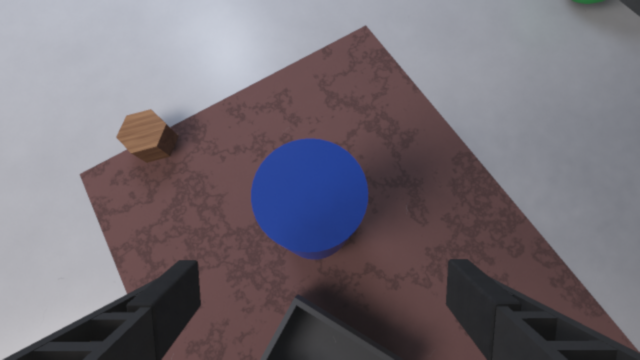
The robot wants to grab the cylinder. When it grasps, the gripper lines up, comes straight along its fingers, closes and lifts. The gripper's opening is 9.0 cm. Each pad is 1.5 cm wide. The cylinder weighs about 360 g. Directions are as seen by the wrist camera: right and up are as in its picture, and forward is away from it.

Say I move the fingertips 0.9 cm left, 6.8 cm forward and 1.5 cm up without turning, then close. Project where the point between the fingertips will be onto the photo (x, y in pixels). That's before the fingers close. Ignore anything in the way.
(307, 218)

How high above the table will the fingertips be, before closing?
10.3 cm

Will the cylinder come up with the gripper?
Yes.

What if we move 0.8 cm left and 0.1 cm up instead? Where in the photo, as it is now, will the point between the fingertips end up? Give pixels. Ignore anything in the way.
(299, 278)

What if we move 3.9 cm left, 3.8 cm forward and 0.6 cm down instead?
(244, 269)

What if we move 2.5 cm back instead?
(323, 314)

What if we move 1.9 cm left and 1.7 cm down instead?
(271, 330)

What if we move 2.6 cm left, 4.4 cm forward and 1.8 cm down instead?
(271, 287)

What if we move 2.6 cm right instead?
(393, 282)

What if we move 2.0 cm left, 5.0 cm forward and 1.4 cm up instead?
(284, 224)
